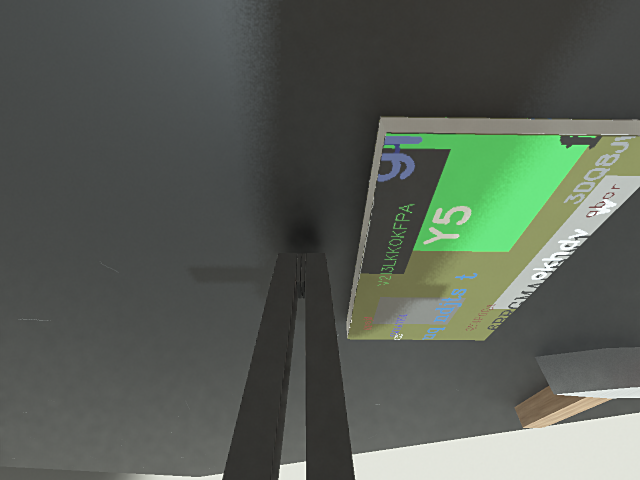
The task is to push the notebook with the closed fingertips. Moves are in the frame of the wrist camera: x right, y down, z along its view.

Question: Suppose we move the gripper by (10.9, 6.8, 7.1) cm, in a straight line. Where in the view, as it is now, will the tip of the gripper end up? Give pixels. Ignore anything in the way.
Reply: (452, 345)

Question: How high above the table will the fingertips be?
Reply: 0.6 cm

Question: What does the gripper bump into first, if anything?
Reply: The notebook

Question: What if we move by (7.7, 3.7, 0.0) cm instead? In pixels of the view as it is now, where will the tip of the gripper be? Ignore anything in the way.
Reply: (454, 335)

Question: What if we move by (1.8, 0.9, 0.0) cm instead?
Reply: (339, 280)
